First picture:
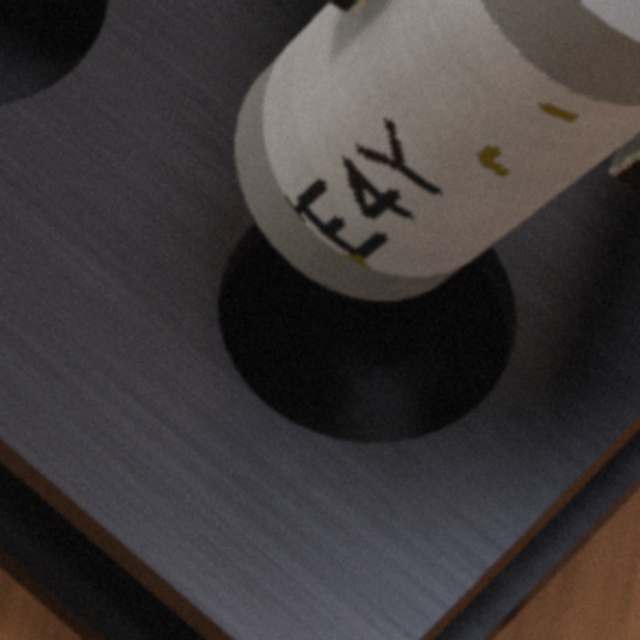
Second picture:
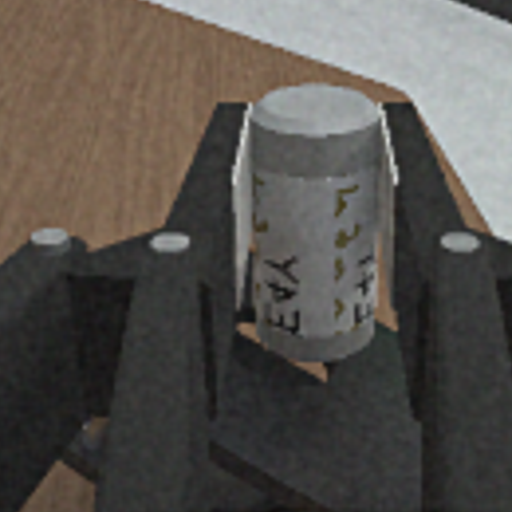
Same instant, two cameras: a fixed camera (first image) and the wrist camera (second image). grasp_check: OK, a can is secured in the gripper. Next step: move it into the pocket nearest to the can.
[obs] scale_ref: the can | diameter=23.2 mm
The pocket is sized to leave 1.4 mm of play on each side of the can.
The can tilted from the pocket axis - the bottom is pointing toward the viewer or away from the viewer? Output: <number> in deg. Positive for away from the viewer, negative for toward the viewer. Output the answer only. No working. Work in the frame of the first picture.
3

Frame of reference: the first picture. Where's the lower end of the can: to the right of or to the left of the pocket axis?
Left

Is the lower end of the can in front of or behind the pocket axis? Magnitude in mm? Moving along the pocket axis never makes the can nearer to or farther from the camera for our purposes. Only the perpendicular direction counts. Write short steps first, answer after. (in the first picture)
The first picture: bottom at [349, 180], pocket at [367, 310]
The second picture: bottom at [315, 335], pocket at [277, 345]
Let g be the gap along the axis, d the offset away from the first picture's camera, and s the offset to the right in the first picture
s ≈ -3.7 mm
In the first picture it looks 10.3 mm out along the axis: 0.52 g + 0.86 d + 0.01 s = 10.3
In the second picture it looks 4.9 mm out along the axis: 0.85 g - 0.5 d - 0.18 s = 4.9
Solving: g = 8.9 mm, d = 6.6 mm
So: 6.6 mm behind

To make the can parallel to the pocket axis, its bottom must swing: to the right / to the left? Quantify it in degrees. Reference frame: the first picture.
22° right
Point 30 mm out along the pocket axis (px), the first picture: [412, 109]
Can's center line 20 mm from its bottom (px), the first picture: [466, 76]
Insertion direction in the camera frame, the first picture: [-0.01, 0.40, 0.92]
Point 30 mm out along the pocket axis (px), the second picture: [332, 228]
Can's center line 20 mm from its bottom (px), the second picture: [315, 248]
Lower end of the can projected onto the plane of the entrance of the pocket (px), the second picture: [298, 369]
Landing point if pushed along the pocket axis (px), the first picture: [338, 236]

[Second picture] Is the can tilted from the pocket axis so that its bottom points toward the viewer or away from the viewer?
Away

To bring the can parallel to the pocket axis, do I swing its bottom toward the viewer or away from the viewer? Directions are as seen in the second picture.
Toward

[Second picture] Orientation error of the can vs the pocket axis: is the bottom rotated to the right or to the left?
Right
